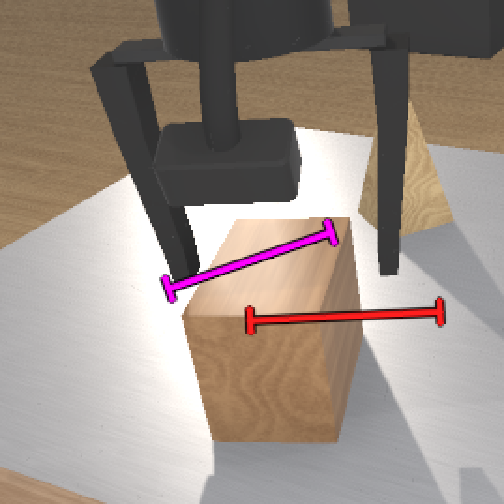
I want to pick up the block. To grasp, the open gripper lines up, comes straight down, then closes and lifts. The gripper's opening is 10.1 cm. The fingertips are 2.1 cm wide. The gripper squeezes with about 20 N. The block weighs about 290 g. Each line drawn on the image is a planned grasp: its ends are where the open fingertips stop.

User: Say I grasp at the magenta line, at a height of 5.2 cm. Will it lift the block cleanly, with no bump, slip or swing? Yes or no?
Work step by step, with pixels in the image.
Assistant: Open fingertips: (168, 288) and (330, 232)
Way in: clear.
The fingers overlap it by 2.6 cm from their tips.
They meet a corner or a slope.
That's too steep for friction to hold.
Answer: No
